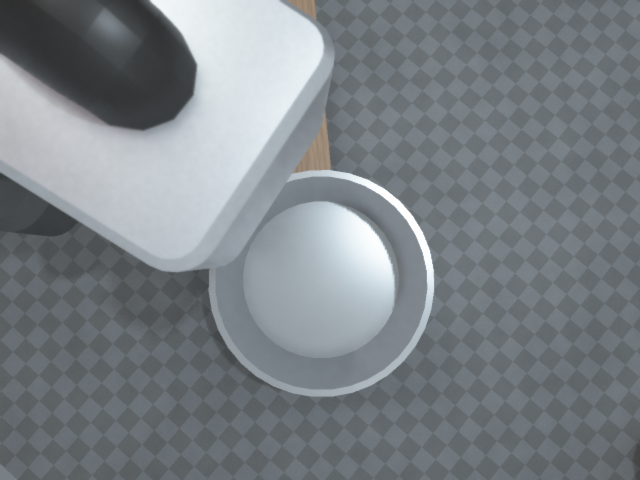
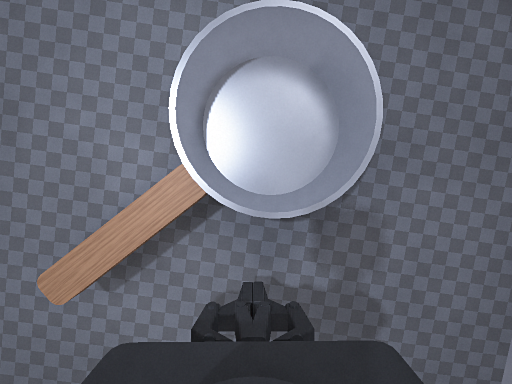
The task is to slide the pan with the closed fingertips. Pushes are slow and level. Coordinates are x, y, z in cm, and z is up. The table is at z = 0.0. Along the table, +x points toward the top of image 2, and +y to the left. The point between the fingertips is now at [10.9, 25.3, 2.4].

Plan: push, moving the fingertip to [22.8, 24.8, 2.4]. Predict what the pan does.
It slides along with almost no turn.
